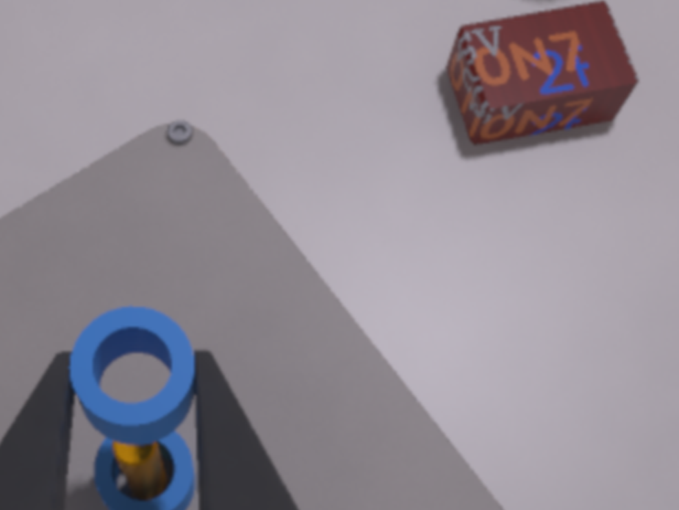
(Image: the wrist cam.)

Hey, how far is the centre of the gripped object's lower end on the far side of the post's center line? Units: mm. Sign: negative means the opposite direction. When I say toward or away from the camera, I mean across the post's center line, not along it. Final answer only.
+5
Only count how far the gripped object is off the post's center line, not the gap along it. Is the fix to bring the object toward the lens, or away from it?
Toward the lens, 5 mm.
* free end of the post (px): (134, 444)
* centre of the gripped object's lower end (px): (136, 388)
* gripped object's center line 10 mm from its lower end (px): (133, 369)
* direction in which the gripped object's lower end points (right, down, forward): [0.04, 0.39, 0.92]
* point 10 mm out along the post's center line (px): (128, 429)
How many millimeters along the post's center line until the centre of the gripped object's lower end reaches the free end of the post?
Can't tell exactly when looking along the axis: roughly 8 to 26 mm. A look from the side would help.
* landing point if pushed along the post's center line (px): (142, 408)
